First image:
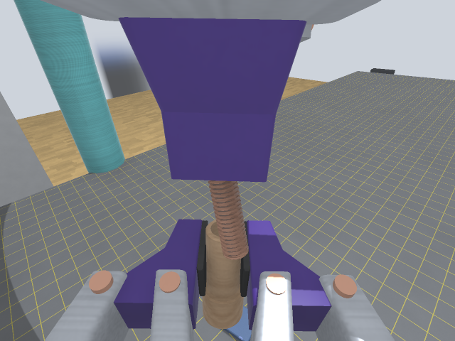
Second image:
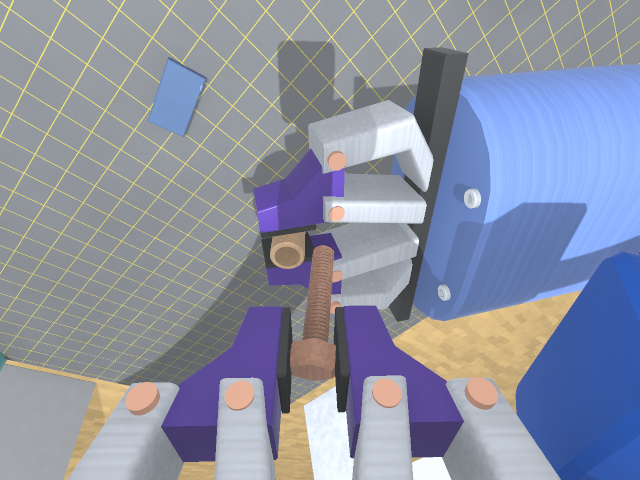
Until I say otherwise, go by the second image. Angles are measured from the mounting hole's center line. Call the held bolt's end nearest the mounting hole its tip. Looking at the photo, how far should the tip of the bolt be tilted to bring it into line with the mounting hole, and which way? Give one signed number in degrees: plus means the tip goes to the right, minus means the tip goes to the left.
-5°

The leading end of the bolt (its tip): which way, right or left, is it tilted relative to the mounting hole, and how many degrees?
Right, 5°

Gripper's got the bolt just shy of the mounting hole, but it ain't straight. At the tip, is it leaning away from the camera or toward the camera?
Toward

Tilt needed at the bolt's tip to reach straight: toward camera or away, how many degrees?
Away, 11°

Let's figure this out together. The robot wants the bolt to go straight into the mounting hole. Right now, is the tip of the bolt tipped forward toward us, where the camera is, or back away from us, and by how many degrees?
Forward toward us, 11 degrees.

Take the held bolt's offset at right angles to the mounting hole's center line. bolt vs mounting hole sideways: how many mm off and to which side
10 mm, right

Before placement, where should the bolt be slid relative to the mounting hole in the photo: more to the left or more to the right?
It should be slid more to the left.

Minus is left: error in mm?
10 mm

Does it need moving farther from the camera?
Yes.

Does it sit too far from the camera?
No.

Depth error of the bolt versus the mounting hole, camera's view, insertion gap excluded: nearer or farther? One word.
nearer
